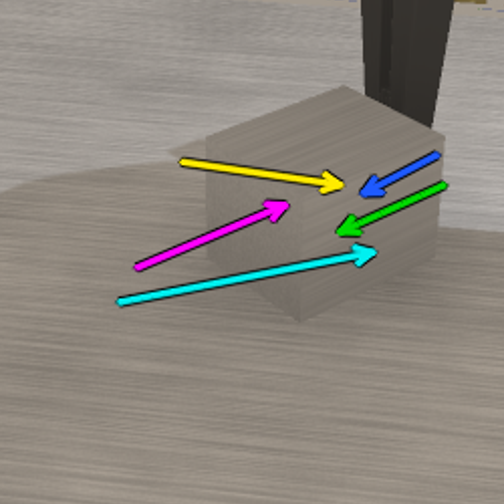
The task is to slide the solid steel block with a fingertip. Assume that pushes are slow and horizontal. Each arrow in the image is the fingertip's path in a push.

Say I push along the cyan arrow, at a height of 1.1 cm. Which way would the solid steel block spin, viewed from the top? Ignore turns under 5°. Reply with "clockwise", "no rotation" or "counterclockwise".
counterclockwise
